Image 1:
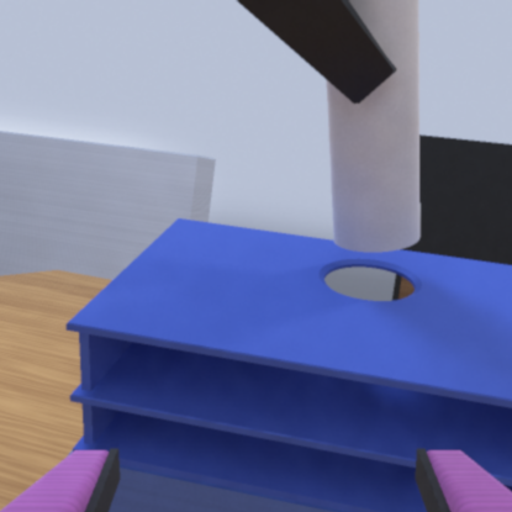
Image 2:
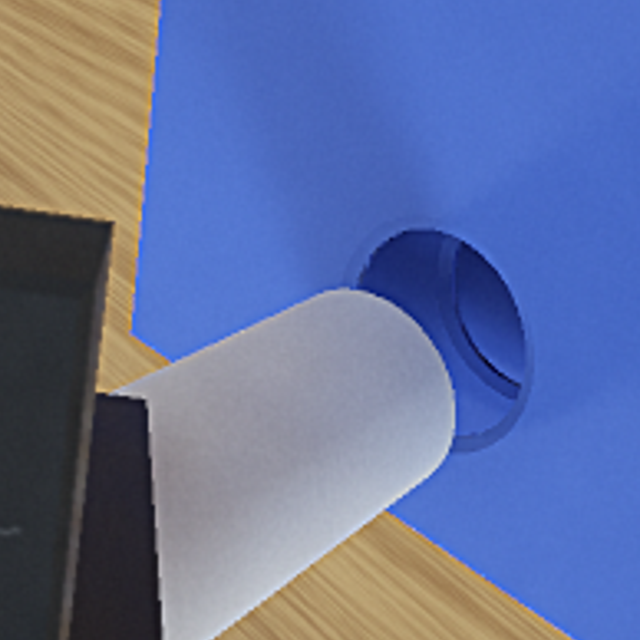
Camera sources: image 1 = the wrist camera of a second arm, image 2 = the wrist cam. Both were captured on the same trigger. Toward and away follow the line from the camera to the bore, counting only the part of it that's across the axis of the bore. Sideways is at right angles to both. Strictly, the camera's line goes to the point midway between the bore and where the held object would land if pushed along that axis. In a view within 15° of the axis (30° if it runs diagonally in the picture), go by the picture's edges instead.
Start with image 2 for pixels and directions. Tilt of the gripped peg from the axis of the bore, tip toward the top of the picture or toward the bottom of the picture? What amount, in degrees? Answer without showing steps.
Up, 6°

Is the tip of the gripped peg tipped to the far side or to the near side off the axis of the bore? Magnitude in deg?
Far side, 6°

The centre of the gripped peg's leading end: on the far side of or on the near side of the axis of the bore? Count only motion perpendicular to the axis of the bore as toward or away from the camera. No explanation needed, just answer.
Far side

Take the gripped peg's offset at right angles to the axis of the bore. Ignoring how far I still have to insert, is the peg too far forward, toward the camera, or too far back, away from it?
It's too far back.
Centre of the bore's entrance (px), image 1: [370, 278]
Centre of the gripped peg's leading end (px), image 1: [376, 237]
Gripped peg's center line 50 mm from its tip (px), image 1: [372, 82]
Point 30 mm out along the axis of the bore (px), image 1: [380, 191]
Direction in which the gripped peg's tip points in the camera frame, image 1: [0.08, 0.92, 0.38]
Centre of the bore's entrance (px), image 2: [428, 335]
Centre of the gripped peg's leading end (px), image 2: [362, 389]
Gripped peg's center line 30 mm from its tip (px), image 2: [216, 477]
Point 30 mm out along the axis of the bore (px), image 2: [274, 392]
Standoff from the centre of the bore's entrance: 13 mm
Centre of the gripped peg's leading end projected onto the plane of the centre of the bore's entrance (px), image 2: [422, 366]
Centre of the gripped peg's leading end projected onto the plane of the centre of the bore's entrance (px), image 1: [372, 273]
